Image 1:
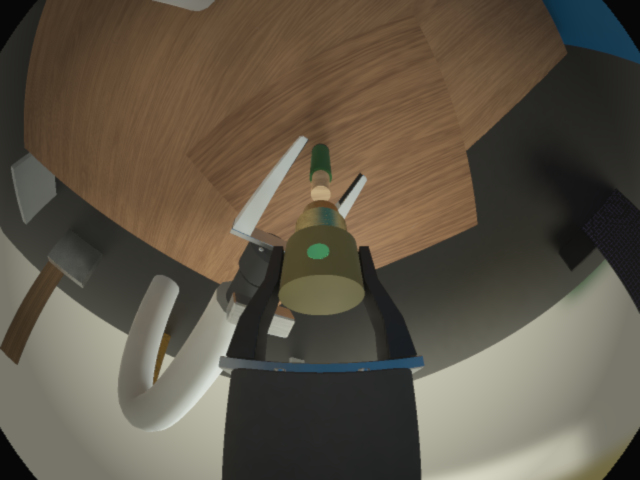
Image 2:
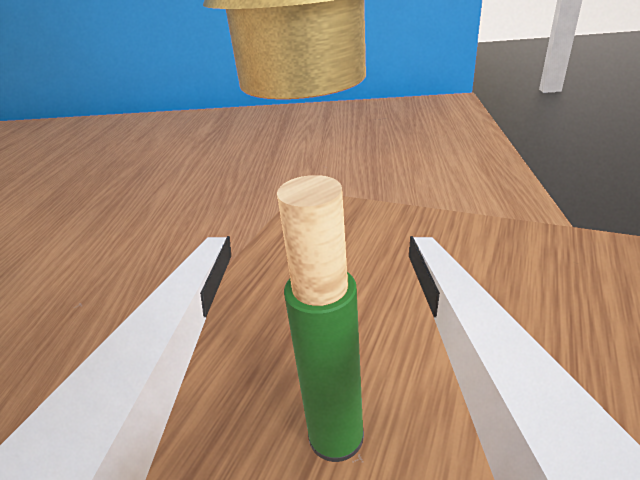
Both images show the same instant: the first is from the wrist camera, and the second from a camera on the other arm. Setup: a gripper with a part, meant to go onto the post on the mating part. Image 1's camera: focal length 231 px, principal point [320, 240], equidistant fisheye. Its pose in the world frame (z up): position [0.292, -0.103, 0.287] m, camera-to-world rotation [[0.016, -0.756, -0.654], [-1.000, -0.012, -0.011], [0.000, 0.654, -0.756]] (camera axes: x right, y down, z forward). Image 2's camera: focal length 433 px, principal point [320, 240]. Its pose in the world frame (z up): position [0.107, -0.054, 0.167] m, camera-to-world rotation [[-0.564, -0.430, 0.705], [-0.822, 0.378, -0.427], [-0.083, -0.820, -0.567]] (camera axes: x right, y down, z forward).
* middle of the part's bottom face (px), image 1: [320, 215]
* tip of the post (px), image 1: [320, 194]
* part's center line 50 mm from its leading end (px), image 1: [321, 263]
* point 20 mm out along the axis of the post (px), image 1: [320, 207]
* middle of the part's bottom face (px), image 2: [302, 80]
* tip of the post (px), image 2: [309, 189]
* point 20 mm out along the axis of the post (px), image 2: [301, 114]
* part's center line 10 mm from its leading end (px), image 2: [297, 30]
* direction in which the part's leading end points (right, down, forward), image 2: [0.08, 0.82, 0.57]
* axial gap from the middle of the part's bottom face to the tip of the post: 28 mm
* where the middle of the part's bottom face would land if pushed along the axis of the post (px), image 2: [314, 192]
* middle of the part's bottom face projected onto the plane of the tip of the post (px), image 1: [320, 196]
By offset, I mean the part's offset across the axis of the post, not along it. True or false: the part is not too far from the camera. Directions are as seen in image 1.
False
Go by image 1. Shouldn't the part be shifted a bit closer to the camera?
Yes
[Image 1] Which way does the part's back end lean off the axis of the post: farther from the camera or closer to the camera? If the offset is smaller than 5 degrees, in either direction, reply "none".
none
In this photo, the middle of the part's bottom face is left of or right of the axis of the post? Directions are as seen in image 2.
right
